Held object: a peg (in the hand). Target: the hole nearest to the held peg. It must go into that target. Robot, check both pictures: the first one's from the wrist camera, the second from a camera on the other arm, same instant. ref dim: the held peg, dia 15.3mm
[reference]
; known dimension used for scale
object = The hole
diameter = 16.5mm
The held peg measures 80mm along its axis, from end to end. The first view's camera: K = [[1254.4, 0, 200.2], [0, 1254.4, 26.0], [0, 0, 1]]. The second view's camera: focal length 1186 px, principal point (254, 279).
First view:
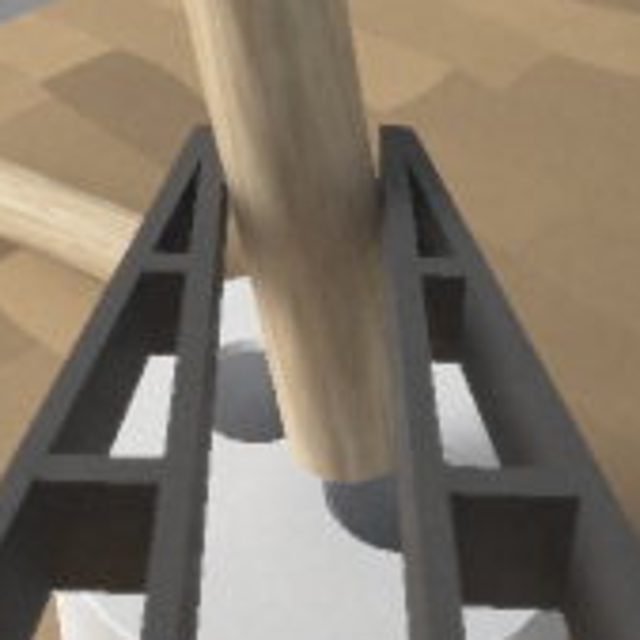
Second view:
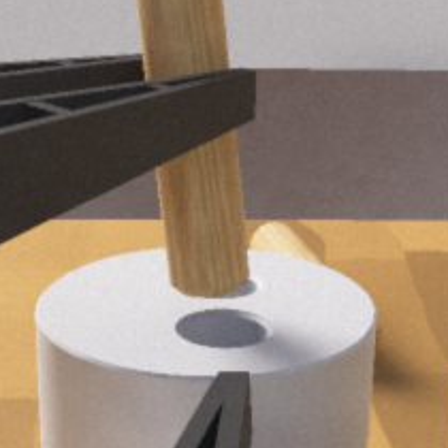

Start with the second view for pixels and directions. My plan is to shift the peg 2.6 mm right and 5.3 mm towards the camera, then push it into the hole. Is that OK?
No. Swing the peg's upper end 7° right and 6° towards the camera, pivoting on its tip. Then make that move, and push it straight in.

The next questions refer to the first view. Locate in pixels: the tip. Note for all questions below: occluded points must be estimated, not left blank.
(353, 441)

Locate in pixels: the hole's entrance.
(400, 488)

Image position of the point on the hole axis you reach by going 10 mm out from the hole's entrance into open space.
(404, 428)

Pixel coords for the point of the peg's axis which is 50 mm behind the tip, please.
(283, 92)

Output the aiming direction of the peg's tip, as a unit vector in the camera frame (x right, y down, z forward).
[0.20, 0.86, 0.48]

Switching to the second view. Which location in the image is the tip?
(210, 289)

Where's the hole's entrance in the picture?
(224, 327)

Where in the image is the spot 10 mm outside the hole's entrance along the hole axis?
(225, 277)

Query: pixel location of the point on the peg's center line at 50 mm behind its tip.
(182, 21)

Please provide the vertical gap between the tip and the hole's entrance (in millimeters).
5.6 mm

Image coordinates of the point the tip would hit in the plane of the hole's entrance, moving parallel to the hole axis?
(210, 316)

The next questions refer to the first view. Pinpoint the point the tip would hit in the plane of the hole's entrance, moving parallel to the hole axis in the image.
(352, 474)
